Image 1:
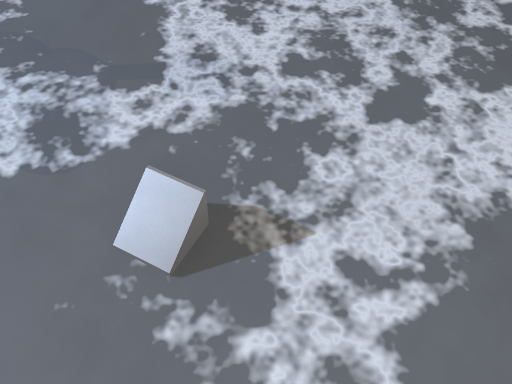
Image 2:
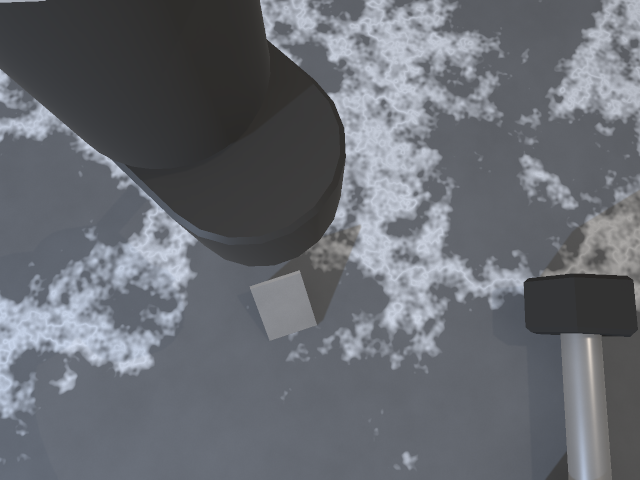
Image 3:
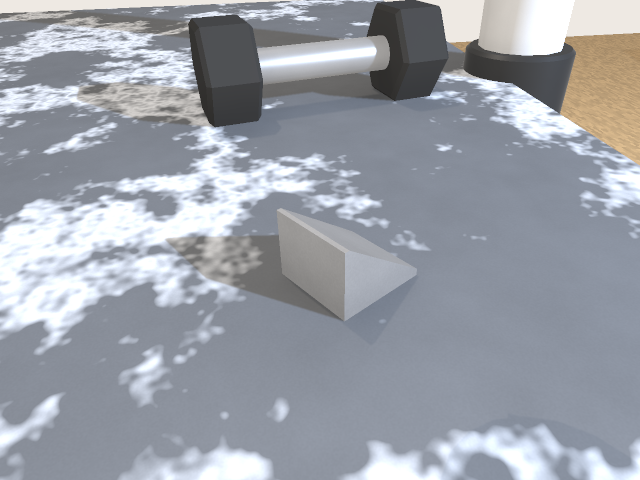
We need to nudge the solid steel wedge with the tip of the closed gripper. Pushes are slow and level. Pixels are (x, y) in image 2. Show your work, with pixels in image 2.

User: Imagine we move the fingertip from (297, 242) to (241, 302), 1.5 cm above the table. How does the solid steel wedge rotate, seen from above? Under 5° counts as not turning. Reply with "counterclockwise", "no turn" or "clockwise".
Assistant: Center of mass: (282, 300)
Looking along the push, its line passes 2.0 cm right of the center of mass.
Pushing on the right turns it counterclockwise.
Answer: counterclockwise
